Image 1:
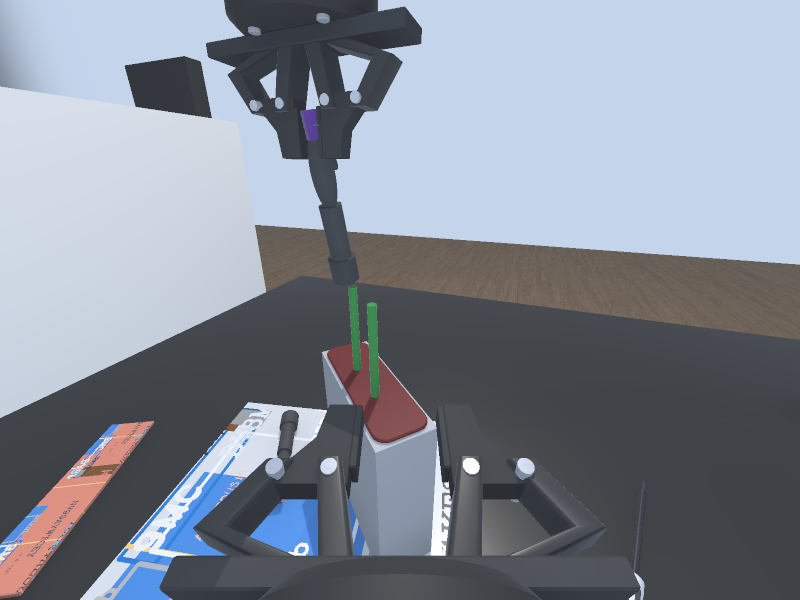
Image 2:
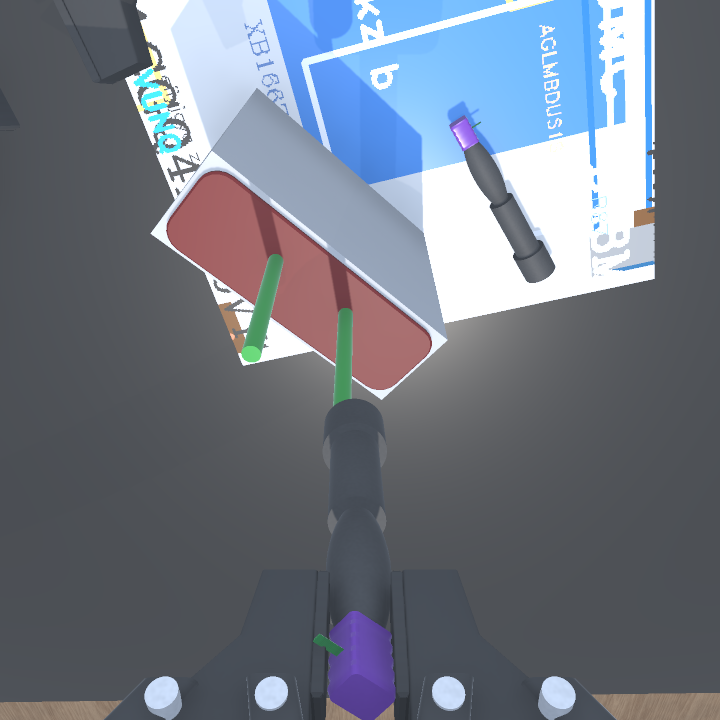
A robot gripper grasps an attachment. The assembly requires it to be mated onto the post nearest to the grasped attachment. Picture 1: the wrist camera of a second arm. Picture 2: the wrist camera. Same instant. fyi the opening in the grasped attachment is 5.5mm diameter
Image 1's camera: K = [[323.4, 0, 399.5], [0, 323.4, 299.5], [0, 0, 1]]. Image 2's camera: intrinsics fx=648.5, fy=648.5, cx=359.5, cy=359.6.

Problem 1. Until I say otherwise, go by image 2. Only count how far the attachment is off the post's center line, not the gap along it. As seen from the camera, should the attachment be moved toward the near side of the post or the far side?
far
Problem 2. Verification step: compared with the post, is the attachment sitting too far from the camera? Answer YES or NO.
NO
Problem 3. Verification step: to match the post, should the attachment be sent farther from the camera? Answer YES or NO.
YES
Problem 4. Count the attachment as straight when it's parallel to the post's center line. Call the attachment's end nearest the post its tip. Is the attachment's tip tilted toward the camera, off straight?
No.
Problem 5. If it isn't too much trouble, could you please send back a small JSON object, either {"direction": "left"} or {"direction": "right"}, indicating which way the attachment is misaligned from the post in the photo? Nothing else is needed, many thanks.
{"direction": "right"}
